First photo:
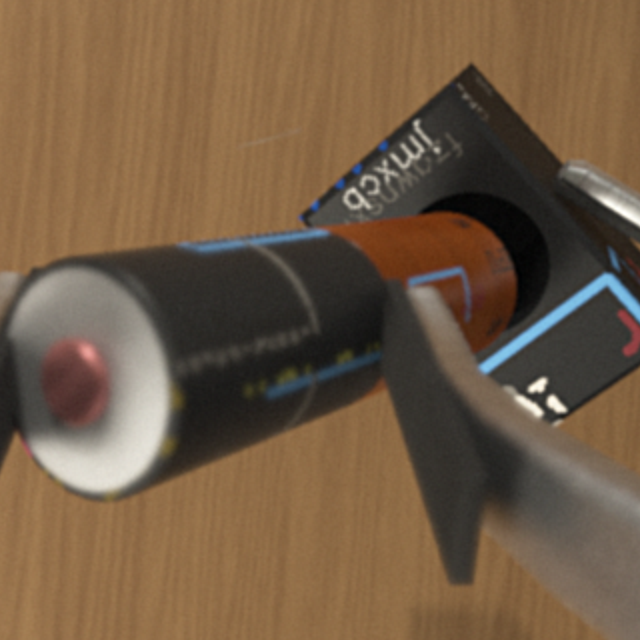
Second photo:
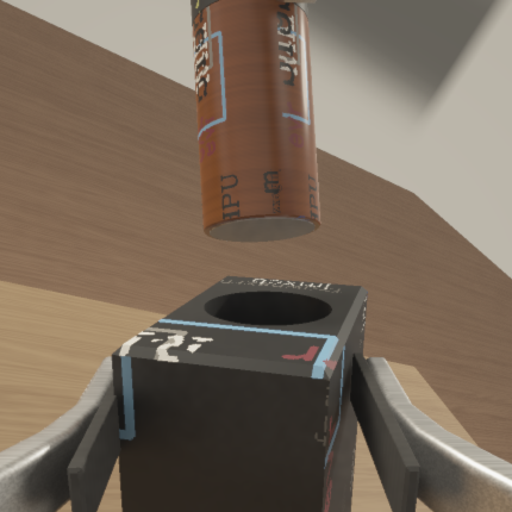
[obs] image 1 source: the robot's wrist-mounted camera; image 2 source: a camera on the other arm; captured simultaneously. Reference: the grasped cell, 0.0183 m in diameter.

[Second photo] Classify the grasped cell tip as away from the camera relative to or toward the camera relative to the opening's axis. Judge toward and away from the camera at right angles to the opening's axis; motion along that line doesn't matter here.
Away
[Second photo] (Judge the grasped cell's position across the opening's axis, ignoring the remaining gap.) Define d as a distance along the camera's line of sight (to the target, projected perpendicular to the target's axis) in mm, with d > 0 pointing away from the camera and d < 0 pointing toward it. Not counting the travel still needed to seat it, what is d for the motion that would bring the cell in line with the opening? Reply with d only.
-2.2
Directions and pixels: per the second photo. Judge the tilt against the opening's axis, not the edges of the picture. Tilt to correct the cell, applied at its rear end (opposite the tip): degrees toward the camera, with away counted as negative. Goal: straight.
20.4°
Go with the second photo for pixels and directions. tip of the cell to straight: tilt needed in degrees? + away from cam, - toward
+20.4°
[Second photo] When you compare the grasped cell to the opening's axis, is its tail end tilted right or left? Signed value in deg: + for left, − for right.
4.4
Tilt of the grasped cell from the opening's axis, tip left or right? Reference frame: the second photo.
Right
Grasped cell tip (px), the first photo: [446, 285]
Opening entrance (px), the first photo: [471, 265]
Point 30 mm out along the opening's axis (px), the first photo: [455, 334]
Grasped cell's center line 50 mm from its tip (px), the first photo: [204, 347]
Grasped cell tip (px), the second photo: [262, 231]
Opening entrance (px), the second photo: [267, 306]
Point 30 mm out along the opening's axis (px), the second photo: [272, 104]
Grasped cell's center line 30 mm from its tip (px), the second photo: [251, 42]
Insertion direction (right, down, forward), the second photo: [-0.02, 0.95, 0.32]
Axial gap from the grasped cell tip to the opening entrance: 11.6 mm
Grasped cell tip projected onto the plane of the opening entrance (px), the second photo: [261, 303]
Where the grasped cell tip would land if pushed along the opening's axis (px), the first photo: [453, 262]
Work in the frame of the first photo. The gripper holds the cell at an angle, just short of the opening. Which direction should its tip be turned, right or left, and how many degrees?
Left, 19.7 degrees
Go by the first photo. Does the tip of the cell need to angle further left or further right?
Further left
